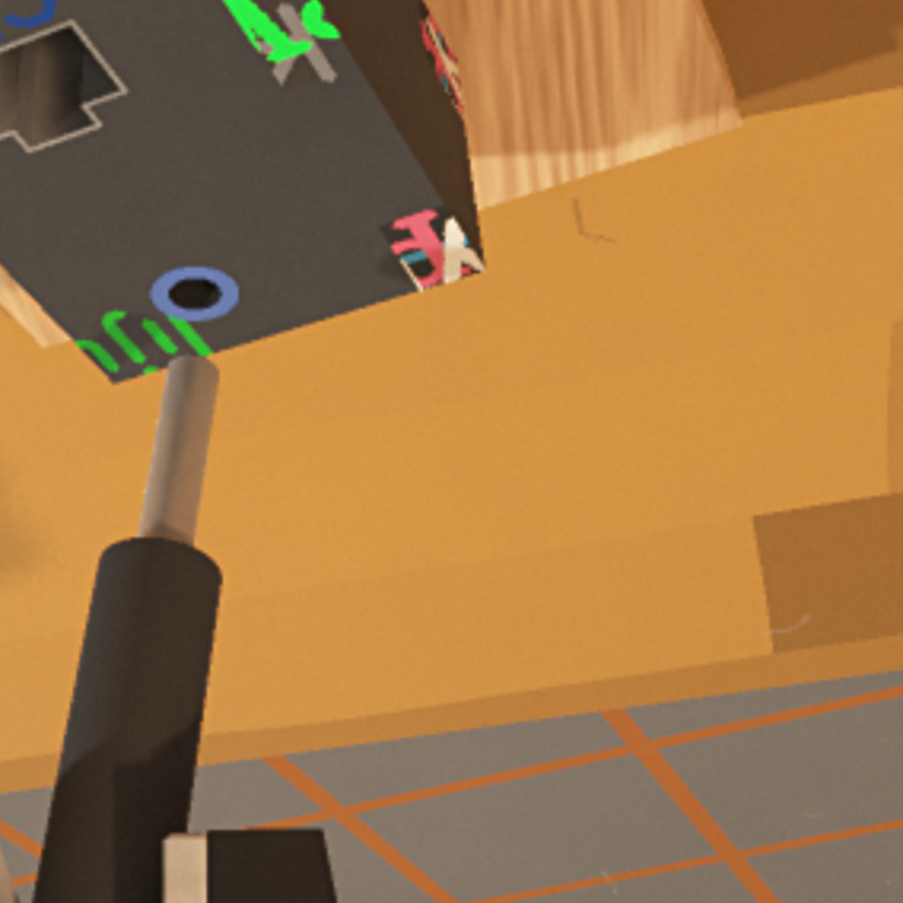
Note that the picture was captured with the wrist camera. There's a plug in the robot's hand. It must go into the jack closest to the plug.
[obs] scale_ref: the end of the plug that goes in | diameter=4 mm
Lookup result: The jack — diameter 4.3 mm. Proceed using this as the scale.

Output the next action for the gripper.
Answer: Swing the plug's back end 8 degrees to the right, pivoting on its tip. Shift the plug 2 mm further from the camera. Then guide it straight in.
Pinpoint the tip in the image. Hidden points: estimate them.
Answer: [194, 365]
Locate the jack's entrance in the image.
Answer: [195, 293]
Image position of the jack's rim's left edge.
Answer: [168, 294]
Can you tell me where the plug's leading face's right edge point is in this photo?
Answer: [213, 367]
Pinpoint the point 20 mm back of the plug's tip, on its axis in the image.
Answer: [156, 596]
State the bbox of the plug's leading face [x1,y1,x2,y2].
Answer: [176, 353, 213, 376]
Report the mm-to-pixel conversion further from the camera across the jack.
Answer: 7.7
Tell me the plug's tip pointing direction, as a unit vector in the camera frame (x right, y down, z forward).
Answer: [0.12, -0.73, 0.68]
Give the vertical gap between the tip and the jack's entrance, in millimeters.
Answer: 9 mm
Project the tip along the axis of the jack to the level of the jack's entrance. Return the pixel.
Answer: [194, 276]
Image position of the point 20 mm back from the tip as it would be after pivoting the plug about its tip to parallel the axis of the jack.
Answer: [196, 603]
